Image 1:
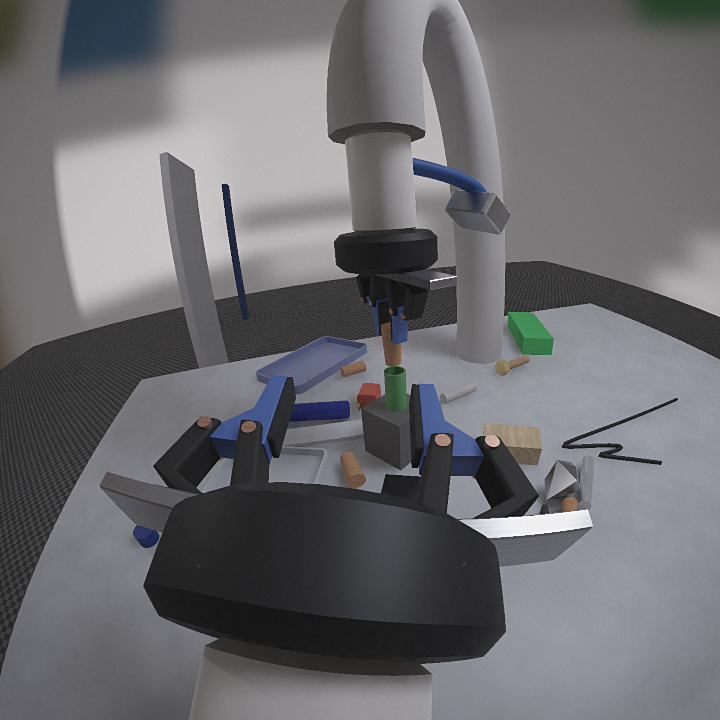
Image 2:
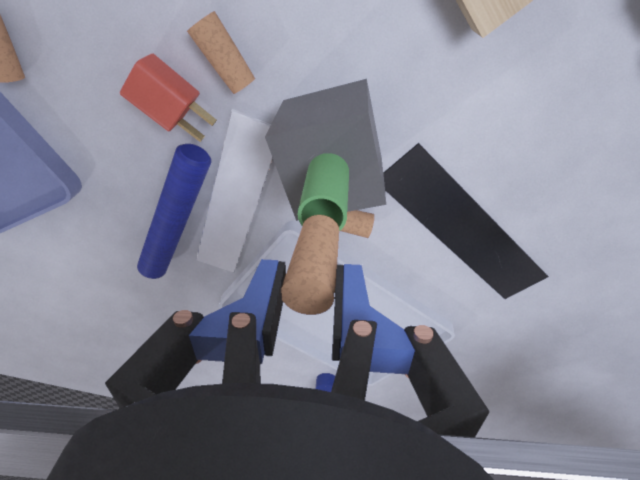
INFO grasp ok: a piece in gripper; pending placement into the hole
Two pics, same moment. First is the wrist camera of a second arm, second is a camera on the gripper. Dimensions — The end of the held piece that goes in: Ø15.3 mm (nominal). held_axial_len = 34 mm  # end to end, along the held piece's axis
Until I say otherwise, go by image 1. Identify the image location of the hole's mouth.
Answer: (394,370)
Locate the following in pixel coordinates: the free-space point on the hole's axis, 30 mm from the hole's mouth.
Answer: (393,338)
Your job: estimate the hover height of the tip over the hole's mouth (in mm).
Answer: 8 mm
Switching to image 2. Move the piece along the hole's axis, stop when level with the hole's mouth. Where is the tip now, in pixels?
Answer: (322,218)
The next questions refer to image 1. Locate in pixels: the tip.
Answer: (393,363)
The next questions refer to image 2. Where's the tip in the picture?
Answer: (320,230)
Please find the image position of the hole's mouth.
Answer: (322,216)
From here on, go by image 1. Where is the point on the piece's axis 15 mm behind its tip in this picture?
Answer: (392,346)
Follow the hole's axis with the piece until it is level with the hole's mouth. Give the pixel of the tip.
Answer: (393,371)
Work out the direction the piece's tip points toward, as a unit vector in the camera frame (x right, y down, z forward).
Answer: [0.10, 0.92, 0.38]
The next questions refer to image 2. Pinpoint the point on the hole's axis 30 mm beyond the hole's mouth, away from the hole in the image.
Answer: (314,269)
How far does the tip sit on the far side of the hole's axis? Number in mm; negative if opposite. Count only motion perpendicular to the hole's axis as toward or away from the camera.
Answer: 1
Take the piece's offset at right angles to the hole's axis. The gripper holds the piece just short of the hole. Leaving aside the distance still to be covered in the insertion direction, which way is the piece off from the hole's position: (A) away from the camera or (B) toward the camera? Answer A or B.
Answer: A
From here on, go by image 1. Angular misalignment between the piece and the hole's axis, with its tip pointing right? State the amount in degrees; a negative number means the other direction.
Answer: 1
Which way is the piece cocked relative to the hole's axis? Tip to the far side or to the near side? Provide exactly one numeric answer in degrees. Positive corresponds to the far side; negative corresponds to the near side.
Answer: -2
